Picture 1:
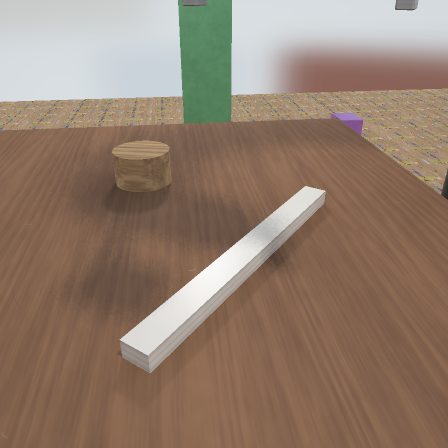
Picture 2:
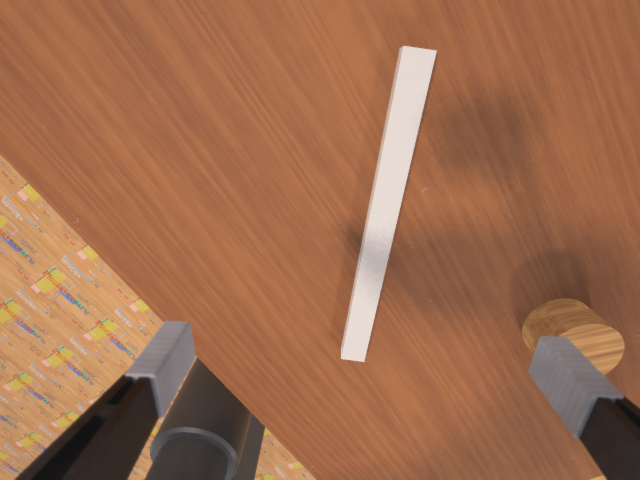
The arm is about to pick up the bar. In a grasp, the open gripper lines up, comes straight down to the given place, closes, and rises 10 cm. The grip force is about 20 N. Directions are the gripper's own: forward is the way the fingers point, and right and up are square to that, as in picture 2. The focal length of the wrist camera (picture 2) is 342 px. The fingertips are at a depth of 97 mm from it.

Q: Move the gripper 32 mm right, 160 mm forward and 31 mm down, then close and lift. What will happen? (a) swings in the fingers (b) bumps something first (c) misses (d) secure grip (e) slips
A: d

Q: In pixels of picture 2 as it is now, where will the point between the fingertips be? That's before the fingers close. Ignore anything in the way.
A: (385, 238)

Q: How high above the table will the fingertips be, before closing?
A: 7 mm
